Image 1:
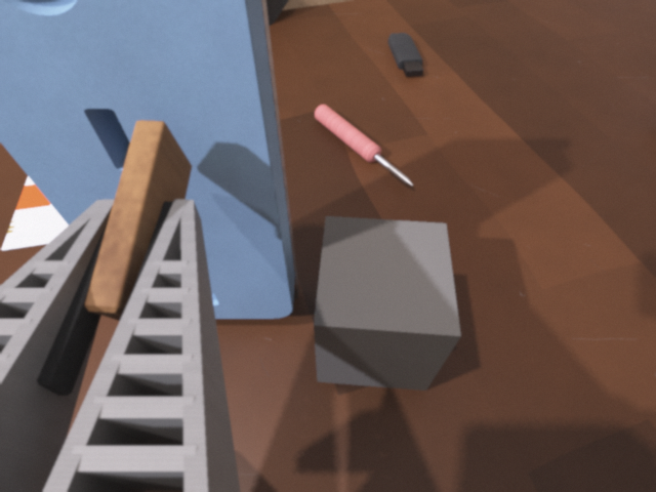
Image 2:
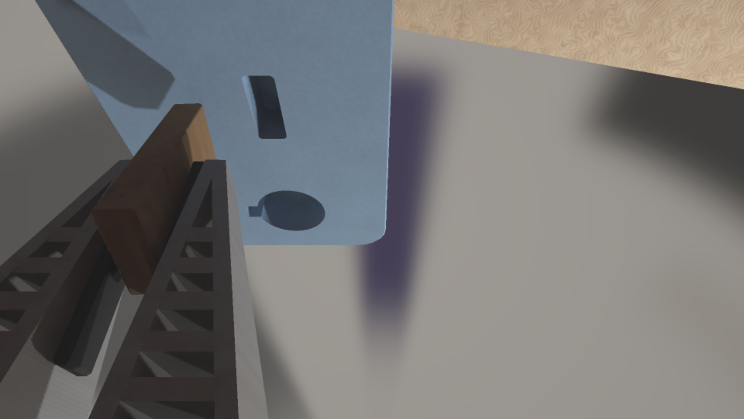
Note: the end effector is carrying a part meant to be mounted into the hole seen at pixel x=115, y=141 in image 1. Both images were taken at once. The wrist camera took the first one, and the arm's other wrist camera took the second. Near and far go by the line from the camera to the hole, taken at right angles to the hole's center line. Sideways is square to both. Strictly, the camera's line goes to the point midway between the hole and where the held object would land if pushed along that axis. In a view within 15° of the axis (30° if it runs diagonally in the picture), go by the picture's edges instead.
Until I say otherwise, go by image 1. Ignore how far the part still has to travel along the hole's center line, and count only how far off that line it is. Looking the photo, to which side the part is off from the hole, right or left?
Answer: Right
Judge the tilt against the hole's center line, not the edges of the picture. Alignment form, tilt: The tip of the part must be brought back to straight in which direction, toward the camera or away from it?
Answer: The tip must be brought back 16° away from the camera.
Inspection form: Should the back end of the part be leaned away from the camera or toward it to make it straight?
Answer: The back end should be leaned 16° toward the camera.
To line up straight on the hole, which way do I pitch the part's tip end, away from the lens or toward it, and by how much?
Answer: Away from the lens, 16°
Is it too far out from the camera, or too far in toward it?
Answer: Too far in toward the camera, 10.9 mm.
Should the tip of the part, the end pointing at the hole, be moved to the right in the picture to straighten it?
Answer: Yes
